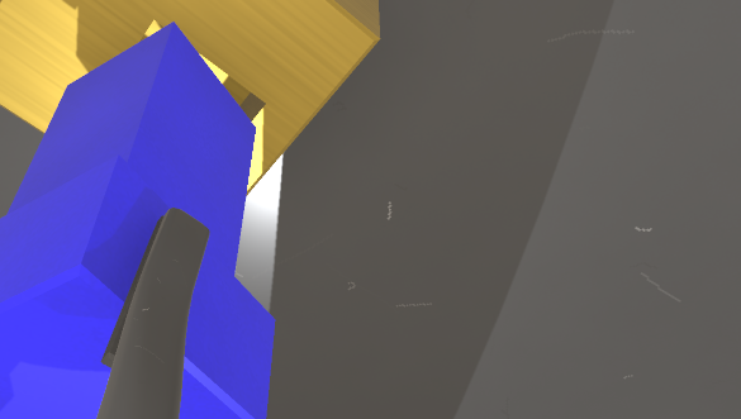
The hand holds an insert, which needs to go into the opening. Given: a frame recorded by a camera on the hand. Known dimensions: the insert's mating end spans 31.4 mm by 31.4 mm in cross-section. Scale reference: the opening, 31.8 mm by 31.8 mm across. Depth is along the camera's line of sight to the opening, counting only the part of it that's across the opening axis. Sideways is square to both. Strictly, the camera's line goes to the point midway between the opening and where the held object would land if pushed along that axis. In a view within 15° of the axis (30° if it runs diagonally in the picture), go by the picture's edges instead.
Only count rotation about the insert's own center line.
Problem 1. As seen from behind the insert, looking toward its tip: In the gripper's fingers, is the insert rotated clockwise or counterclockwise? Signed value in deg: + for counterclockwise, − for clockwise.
-20
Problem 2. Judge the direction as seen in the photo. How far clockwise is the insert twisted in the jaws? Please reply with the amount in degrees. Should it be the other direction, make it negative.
20
